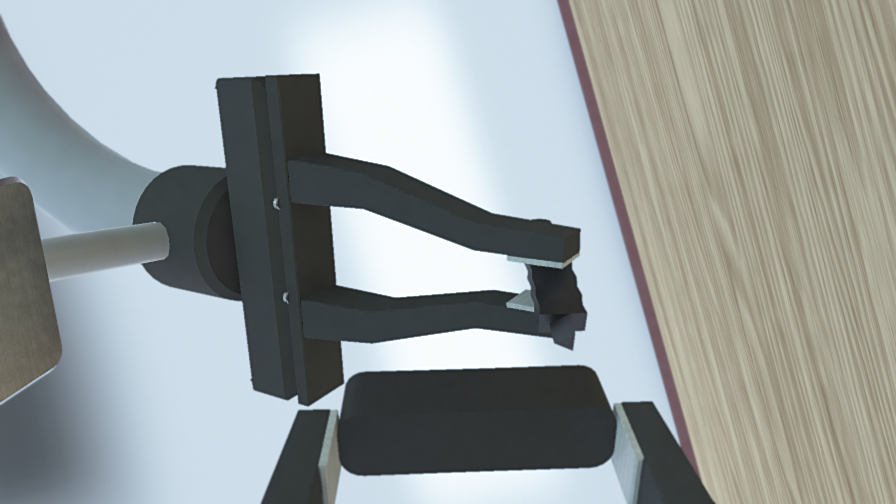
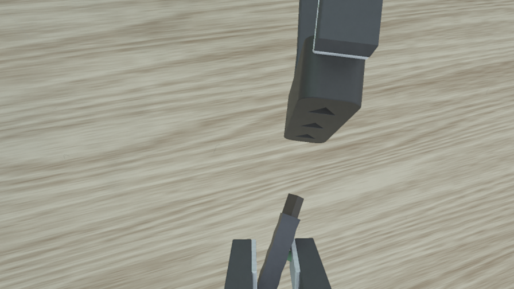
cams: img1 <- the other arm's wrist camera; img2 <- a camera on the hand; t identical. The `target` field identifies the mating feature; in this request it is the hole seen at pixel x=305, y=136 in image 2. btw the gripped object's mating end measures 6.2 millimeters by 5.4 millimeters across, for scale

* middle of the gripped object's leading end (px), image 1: (567, 343)
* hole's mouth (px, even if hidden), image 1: (550, 392)
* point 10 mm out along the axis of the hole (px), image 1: (543, 368)
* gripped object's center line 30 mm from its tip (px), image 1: (549, 271)
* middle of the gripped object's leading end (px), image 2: (296, 195)
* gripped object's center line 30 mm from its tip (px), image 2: (269, 275)
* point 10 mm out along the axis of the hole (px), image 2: (302, 164)
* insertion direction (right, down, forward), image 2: [0.12, -0.98, 0.16]
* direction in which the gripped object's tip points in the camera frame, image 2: [0.34, -0.93, 0.15]
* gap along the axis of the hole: 20.9 mm
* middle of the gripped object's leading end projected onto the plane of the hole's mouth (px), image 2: (302, 140)
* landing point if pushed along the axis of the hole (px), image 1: (585, 391)
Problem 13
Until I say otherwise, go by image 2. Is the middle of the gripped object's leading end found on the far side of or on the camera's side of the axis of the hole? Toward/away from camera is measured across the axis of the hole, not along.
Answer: far side
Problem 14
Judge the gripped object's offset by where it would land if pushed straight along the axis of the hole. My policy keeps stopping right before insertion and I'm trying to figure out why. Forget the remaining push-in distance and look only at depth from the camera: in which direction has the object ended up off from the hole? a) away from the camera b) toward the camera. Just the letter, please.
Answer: a
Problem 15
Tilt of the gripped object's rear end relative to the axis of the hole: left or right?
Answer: left
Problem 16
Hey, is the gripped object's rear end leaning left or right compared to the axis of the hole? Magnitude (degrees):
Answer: left, 13 degrees
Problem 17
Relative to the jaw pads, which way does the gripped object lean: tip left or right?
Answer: right
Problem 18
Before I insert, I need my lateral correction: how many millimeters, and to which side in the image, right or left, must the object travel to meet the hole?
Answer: 0.9 mm, right
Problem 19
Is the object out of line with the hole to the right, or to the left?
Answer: left
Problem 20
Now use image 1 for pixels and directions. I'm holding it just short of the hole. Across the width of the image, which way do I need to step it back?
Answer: To the left.
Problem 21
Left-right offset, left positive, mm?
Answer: -7.7 mm
